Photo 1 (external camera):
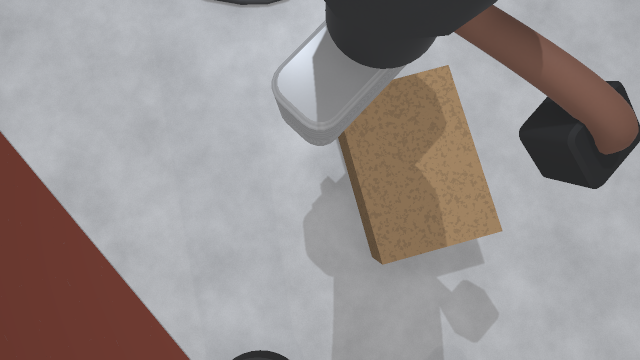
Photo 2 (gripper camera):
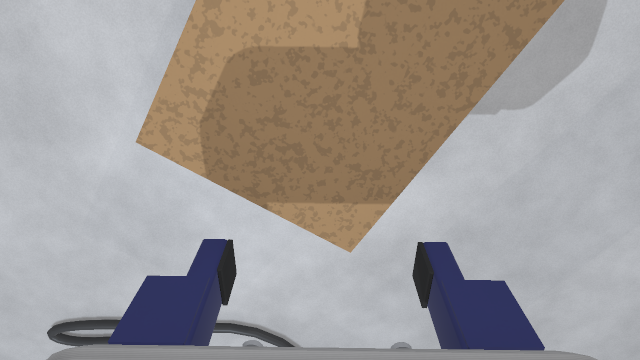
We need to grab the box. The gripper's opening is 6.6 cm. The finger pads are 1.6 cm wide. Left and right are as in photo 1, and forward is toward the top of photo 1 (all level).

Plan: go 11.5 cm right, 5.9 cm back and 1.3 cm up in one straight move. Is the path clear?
Yes
